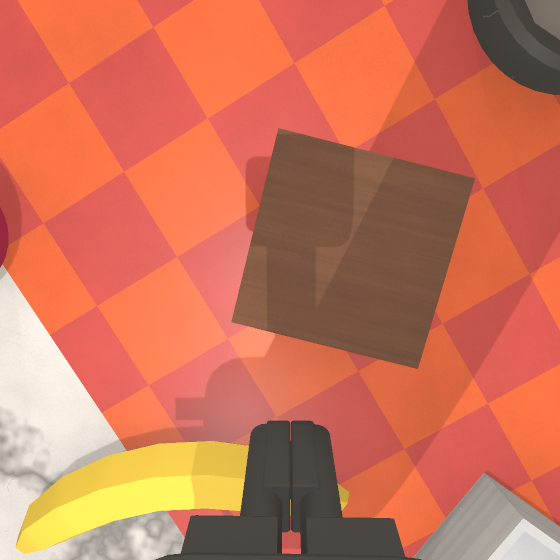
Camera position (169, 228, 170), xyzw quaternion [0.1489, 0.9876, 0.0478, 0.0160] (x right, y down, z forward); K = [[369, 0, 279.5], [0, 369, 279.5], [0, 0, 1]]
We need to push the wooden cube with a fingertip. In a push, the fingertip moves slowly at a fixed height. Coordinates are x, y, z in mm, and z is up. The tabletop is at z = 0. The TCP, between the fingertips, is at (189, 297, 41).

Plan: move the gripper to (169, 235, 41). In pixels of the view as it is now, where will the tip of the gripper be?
(292, 263)

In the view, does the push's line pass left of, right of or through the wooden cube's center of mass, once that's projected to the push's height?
Left of it

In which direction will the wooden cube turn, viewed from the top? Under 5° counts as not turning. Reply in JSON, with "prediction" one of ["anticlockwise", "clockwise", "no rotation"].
{"prediction": "clockwise"}

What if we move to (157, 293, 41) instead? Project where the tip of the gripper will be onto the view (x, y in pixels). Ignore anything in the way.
(370, 407)

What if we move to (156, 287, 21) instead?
(358, 371)

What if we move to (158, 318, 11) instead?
(368, 429)

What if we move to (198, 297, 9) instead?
(271, 408)

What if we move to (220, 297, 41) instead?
(211, 463)
